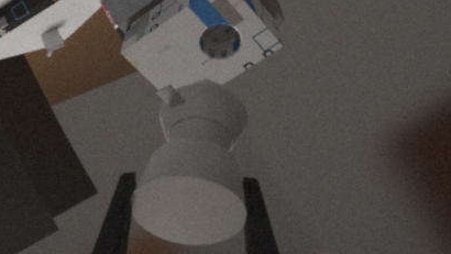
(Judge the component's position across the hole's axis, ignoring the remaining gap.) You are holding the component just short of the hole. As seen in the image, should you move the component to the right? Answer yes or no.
Yes
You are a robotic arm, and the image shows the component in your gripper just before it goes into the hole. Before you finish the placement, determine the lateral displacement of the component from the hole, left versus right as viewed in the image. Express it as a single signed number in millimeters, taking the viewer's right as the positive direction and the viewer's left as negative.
-5 mm
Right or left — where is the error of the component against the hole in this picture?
Left
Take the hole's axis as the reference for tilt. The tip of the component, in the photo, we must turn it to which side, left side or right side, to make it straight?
left
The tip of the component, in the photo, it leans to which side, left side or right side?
right
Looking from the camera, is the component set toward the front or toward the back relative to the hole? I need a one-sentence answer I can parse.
It is set toward the back.
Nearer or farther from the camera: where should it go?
nearer
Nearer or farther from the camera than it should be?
farther
